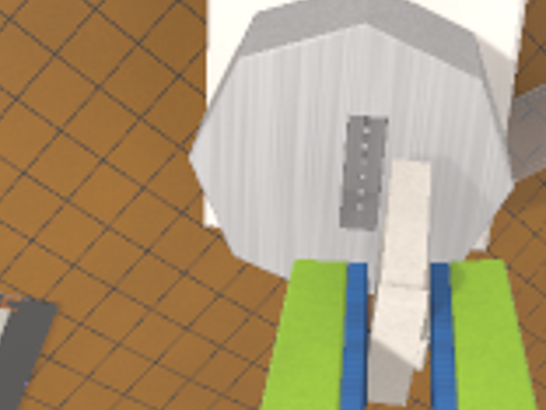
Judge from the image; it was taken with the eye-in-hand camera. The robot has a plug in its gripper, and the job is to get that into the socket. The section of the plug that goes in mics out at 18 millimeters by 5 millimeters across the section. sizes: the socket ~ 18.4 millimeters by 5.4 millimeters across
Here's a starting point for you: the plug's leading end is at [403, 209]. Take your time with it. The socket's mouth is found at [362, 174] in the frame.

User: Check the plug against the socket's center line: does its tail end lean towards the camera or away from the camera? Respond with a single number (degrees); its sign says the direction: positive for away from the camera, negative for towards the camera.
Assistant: 9
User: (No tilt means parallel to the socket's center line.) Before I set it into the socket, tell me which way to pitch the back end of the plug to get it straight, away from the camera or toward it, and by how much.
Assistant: Toward the camera by 9°
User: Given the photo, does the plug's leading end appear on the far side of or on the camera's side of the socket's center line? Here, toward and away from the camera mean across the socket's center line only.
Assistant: Far side
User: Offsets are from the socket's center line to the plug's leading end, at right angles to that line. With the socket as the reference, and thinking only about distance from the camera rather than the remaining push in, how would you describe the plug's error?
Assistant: Further from the camera than the target
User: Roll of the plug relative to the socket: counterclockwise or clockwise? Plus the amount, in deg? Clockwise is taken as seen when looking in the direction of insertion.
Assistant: Clockwise, 2°
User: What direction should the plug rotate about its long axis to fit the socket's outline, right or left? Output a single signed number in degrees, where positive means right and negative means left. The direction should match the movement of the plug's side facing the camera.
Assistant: -2
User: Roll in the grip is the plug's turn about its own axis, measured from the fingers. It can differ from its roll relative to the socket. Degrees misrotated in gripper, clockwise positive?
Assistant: +7°
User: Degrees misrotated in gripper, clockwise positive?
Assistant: +7°
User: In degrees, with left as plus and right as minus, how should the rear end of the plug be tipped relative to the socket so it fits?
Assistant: -3°
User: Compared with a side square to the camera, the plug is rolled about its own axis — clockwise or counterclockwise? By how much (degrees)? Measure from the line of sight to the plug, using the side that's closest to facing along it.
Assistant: Clockwise, 4°
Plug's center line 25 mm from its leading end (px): [392, 350]
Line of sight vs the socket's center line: 31°
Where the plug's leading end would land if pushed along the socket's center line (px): [403, 195]
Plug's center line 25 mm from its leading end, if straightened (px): [403, 327]
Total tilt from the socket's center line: 10°
